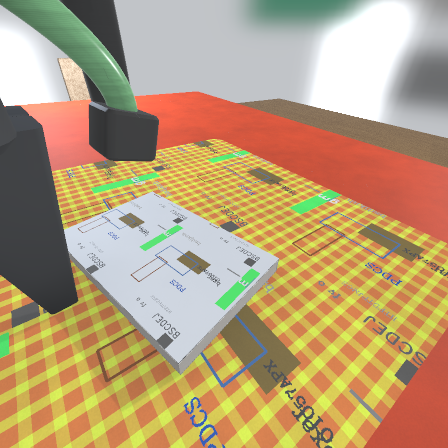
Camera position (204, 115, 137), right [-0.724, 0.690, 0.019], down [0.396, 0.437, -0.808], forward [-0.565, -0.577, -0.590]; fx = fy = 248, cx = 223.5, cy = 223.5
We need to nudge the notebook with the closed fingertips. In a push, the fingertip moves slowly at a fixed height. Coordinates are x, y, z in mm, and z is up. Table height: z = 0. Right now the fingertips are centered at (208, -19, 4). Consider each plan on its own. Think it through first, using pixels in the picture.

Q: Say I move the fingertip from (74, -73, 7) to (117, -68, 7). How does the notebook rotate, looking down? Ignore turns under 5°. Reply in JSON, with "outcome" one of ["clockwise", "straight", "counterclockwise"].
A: Center of mass: (161, 252)
Path: (187, 196) to (152, 213)
Looking along the push, its line passes 48 mm right of the center of mass.
Pushing on the right turns it counterclockwise.
Answer: {"outcome": "counterclockwise"}

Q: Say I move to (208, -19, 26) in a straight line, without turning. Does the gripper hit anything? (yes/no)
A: Path of the gripper's tip: (64, 304) to (50, 281)
Height above the table: 4 mm to 26 mm
Nothing is in the way.
Answer: no

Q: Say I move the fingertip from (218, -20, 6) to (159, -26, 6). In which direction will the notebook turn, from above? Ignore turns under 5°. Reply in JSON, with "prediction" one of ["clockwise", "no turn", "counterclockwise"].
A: Center of mass: (161, 252)
Path: (45, 312) to (132, 259)
Looking along the push, its line passes 10 mm left of the center of mass.
Pushing on the left turns it clockwise.
Answer: {"prediction": "clockwise"}

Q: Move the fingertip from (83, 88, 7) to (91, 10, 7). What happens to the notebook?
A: Center of mass: (161, 252)
Path: (326, 293) to (231, 241)
Looking along the push, its line passes 45 mm right of the center of mass.
Pushing on the right turns it counterclockwise.
Answer: It slides, and turns counterclockwise by about 15° (seen from above).

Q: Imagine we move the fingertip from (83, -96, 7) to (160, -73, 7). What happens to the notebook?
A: Center of mass: (161, 252)
Path: (167, 191) to (104, 230)
Looking along the push, its line passes 58 mm right of the center of mass.
Pushing on the right turns it counterclockwise.
Answer: It slides, and turns counterclockwise by about 35° (seen from above).

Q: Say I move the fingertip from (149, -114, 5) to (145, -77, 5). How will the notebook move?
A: Center of mass: (161, 252)
Path: (99, 208) to (120, 223)
Looking along the push, its line passes 1 mm left of the center of mass.
That leaves almost no lever to turn it.
Answer: It slides along with almost no turn.

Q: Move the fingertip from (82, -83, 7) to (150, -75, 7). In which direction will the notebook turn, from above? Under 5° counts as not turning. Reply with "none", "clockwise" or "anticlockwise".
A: Center of mass: (161, 252)
Path: (175, 195) to (115, 224)
Looking along the push, its line passes 58 mm right of the center of mass.
Pushing on the right turns it counterclockwise.
Answer: anticlockwise
